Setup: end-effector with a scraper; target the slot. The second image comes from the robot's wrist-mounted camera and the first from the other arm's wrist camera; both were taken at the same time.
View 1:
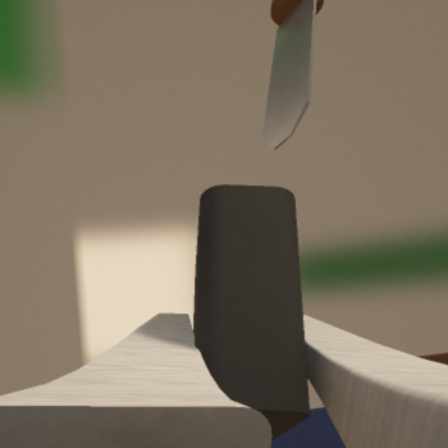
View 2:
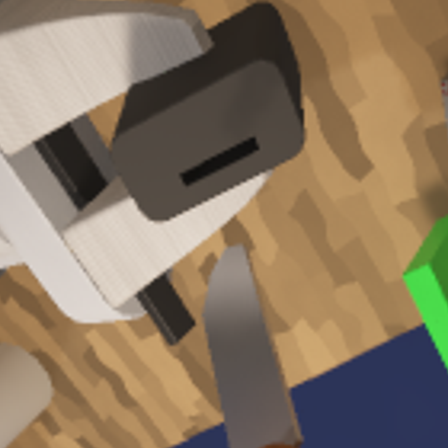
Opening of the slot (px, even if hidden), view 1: [253, 242]
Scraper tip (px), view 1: [282, 142]
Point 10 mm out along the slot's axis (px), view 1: [252, 208]
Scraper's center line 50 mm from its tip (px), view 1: [293, 38]
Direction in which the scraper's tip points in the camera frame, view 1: [-0.18, 0.85, -0.49]
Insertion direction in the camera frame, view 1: [-0.05, 0.92, -0.40]
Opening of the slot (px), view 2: [219, 162]
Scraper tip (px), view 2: [219, 261]
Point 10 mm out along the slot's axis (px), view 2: [217, 179]
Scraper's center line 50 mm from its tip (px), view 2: [255, 412]
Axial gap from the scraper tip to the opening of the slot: 29.4 mm
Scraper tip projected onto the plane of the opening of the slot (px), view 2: [223, 203]
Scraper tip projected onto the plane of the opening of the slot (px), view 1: [288, 236]

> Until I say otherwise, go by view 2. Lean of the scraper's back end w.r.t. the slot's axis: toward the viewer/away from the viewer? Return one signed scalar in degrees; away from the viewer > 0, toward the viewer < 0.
3

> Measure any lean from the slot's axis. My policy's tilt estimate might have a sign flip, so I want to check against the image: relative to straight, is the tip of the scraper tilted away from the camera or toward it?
The tip is tilted toward the camera.

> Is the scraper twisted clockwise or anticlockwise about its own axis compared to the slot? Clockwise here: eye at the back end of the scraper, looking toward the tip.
Anticlockwise

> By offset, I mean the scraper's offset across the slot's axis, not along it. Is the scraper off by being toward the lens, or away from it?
Away from the lens, 8.5 mm.

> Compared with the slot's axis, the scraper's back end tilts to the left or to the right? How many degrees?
Right, 10°

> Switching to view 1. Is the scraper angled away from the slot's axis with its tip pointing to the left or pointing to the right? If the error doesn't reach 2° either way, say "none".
Left

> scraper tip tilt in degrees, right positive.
-6
